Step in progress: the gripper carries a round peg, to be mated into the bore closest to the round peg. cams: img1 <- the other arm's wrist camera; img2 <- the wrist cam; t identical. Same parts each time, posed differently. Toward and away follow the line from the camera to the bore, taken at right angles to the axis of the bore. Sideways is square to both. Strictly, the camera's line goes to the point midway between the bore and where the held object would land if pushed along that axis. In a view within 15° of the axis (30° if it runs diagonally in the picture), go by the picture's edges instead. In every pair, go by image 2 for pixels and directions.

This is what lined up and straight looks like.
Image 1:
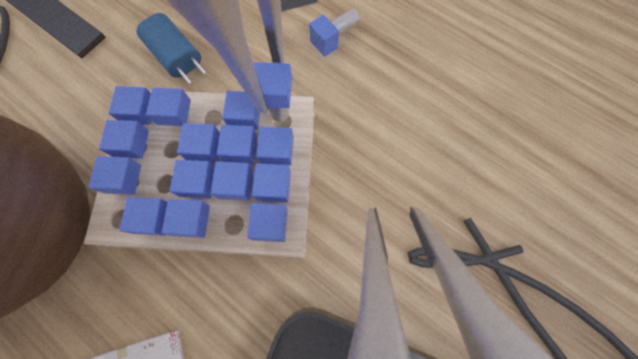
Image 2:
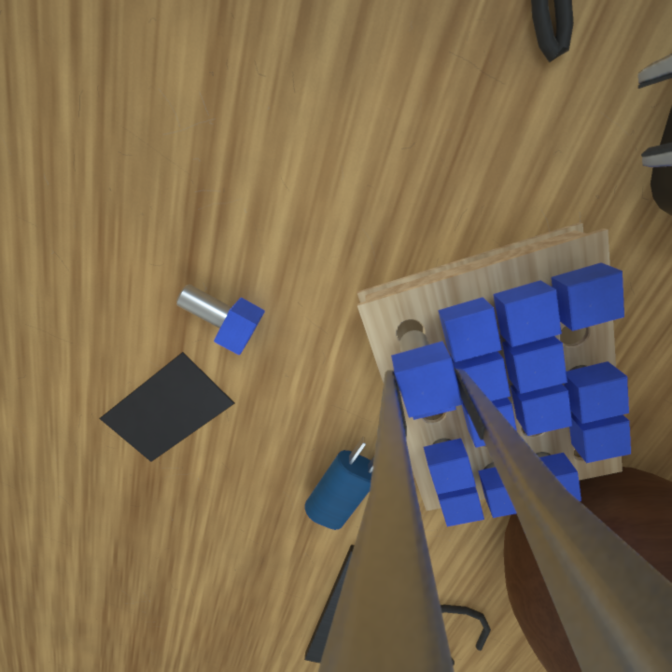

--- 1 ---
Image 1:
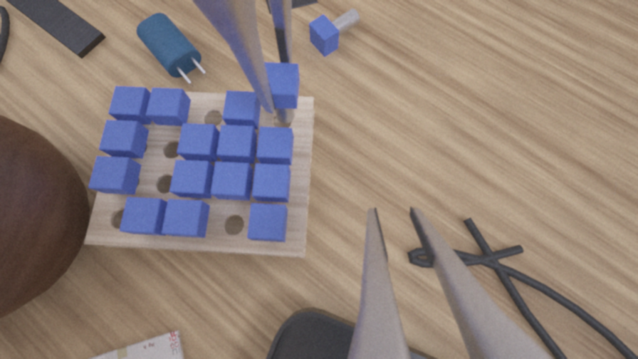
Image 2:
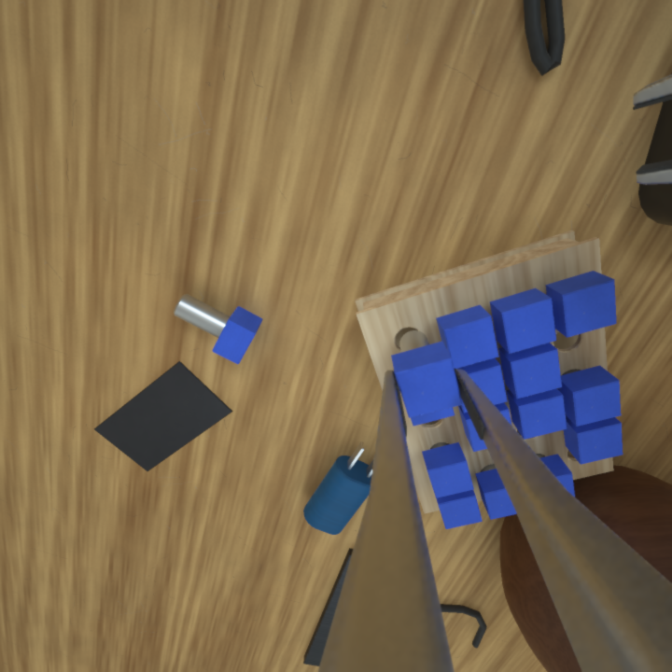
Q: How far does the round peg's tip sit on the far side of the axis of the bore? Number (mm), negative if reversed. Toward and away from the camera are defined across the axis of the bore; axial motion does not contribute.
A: -3.7
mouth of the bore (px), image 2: [408, 339]
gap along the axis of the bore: 11.3 mm

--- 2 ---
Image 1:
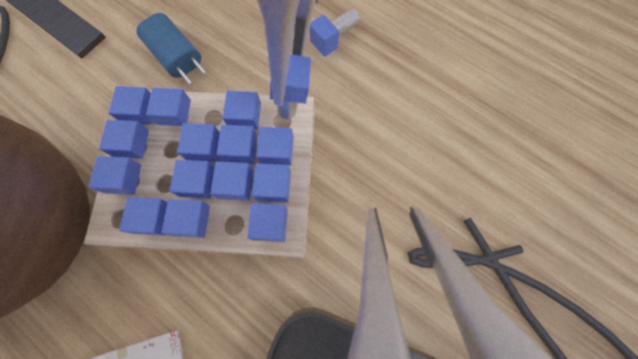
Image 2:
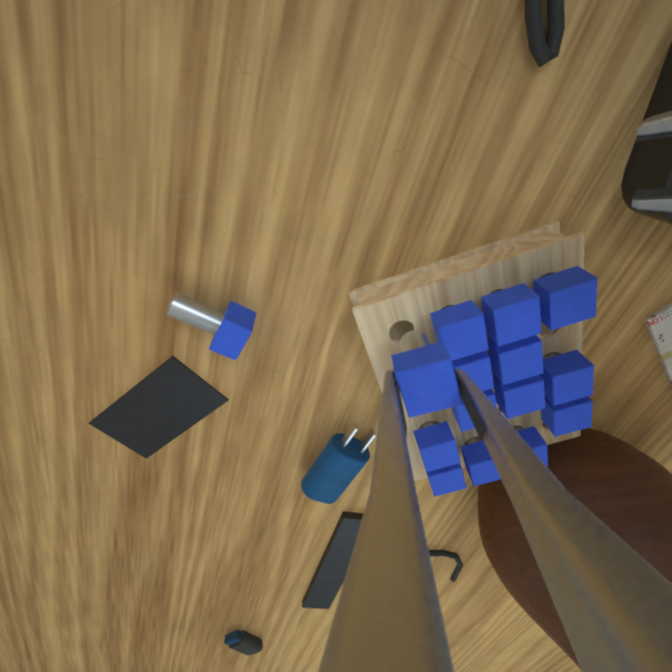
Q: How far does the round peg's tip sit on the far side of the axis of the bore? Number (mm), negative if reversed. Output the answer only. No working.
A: -5.0
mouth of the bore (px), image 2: [402, 332]
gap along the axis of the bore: 18.3 mm

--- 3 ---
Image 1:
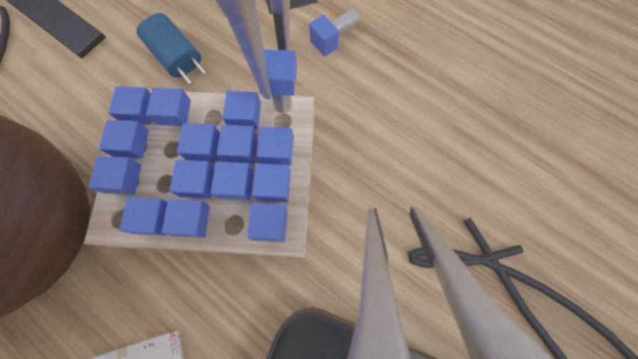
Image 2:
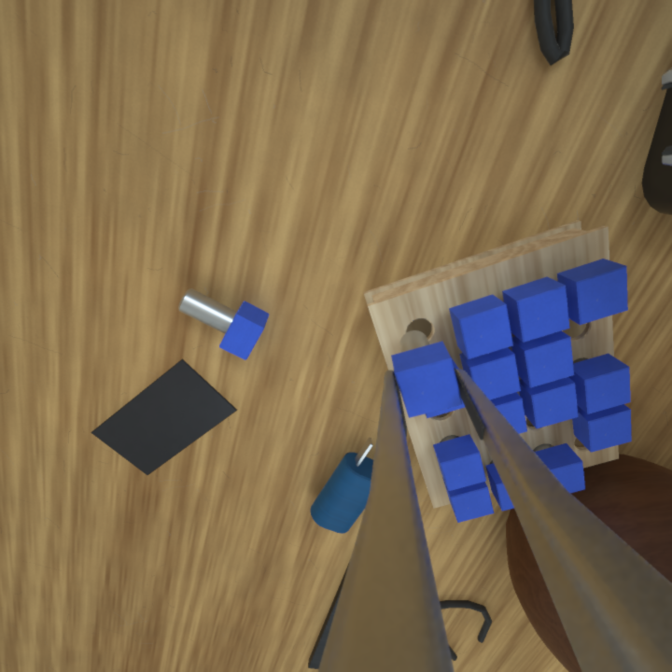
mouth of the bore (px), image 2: [420, 331]
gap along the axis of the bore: 11.3 mm

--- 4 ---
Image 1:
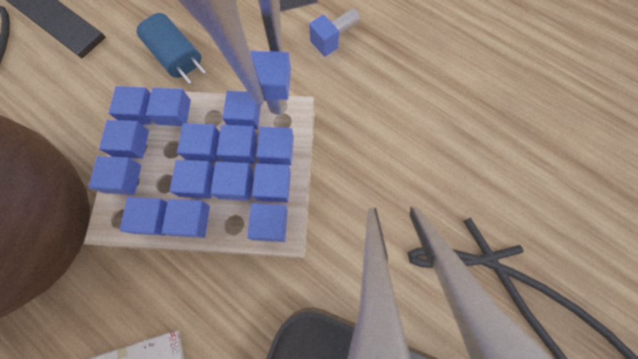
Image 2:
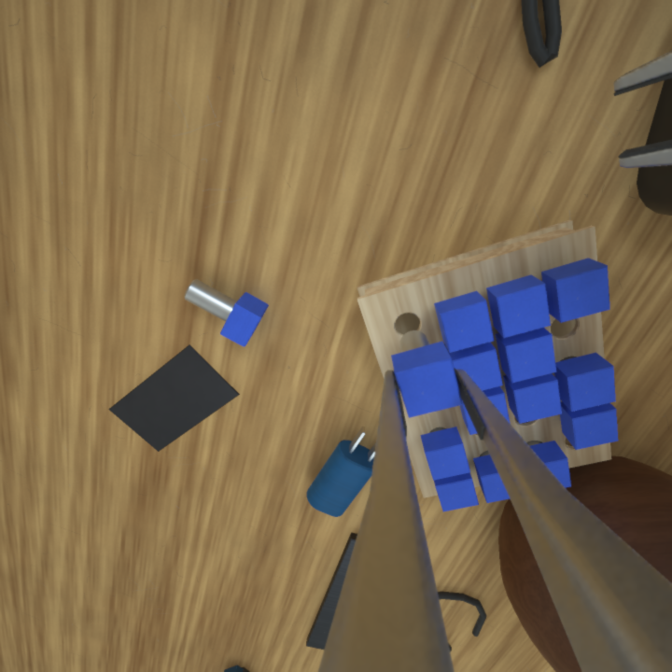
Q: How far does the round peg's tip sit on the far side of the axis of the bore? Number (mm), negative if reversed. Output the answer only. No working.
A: -0.1
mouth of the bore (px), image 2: [407, 325]
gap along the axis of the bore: 19.7 mm
